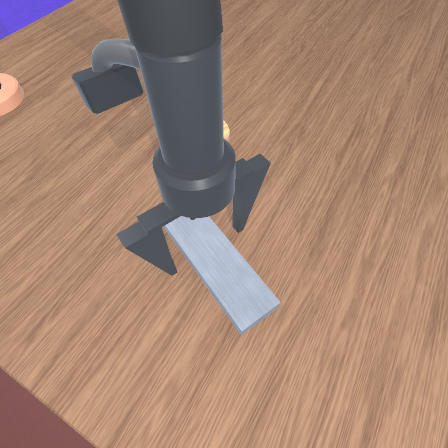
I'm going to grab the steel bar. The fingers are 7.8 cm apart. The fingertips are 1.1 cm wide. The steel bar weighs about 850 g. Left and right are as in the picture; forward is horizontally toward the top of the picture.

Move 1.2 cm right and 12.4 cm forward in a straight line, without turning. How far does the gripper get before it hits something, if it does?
About 2.5 cm
